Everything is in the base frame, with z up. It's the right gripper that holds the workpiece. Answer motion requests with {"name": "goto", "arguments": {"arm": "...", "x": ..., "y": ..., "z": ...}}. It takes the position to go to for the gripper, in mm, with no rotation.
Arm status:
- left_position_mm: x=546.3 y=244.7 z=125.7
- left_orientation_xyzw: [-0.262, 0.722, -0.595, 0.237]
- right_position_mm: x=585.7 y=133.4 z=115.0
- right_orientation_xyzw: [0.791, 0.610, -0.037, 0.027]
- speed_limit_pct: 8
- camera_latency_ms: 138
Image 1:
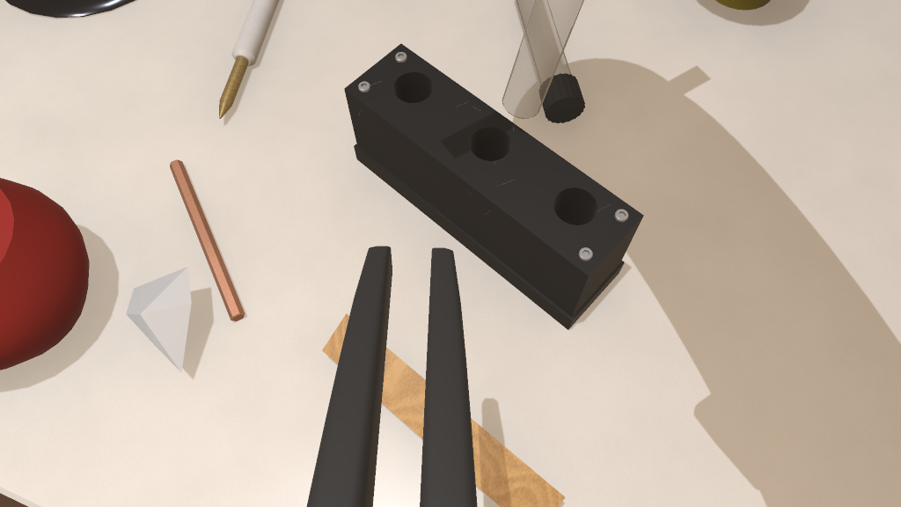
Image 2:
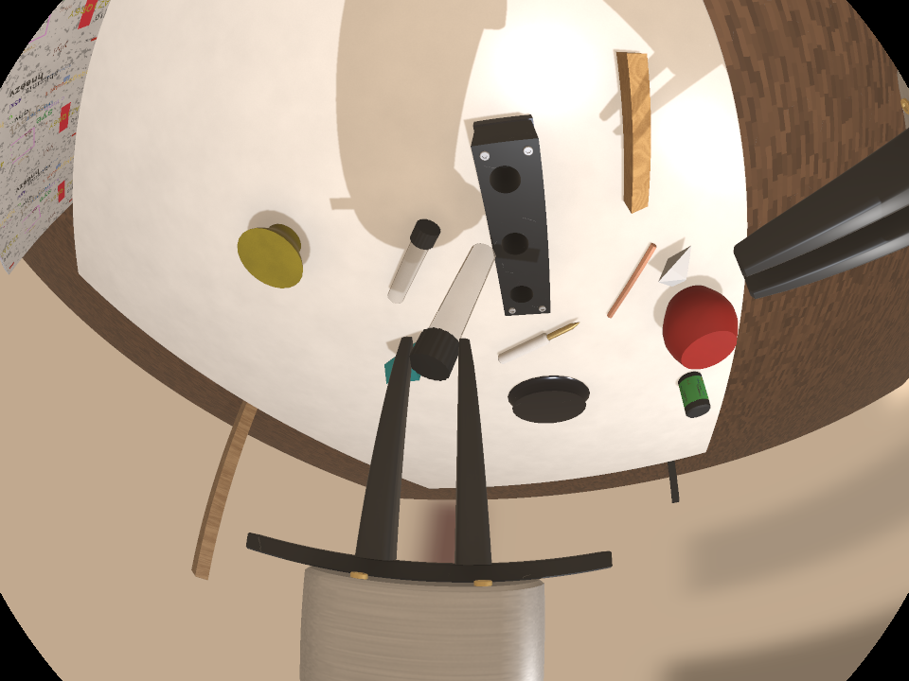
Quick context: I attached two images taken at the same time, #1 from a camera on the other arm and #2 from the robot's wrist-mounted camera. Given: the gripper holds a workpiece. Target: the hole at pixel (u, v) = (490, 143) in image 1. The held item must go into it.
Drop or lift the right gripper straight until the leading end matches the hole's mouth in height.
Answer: {"name": "goto", "arguments": {"arm": "right", "x": 585.7, "y": 133.4, "z": 110.8}}
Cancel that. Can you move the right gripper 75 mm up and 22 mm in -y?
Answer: {"name": "goto", "arguments": {"arm": "right", "x": 585.7, "y": 111.4, "z": 190.0}}
